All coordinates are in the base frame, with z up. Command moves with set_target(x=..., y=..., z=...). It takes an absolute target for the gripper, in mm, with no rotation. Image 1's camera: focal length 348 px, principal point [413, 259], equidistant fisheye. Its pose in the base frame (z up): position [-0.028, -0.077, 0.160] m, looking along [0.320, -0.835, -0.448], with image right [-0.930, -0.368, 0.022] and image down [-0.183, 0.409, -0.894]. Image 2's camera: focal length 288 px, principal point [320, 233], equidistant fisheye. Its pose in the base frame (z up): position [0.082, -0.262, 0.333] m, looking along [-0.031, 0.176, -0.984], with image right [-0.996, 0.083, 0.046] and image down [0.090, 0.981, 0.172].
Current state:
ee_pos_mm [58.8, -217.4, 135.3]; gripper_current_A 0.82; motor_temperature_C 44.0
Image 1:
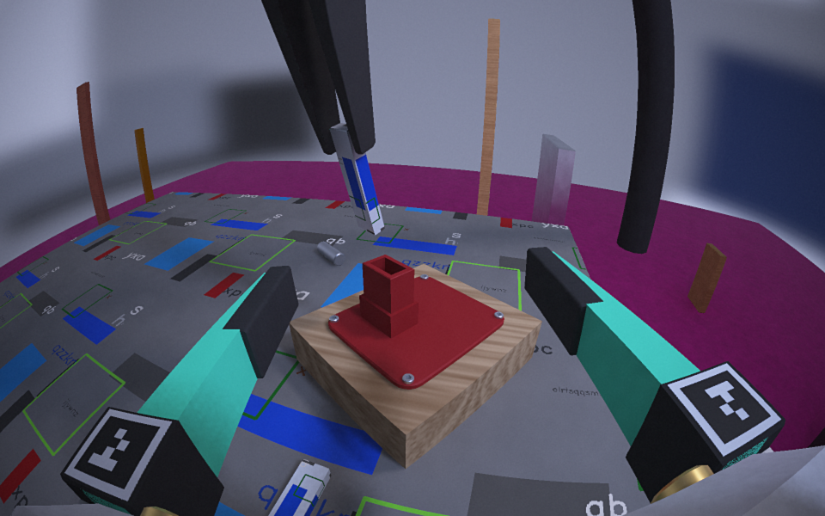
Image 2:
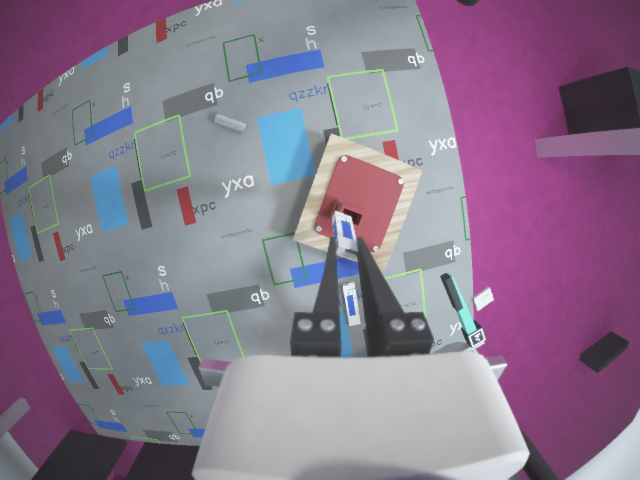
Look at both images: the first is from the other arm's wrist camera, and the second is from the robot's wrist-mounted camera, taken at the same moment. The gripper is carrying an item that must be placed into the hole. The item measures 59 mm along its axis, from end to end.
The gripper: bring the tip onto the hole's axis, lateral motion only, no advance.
set_target(x=47.7, y=-214.1, z=135.3)

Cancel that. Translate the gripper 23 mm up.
set_target(x=58.8, y=-217.4, z=158.3)
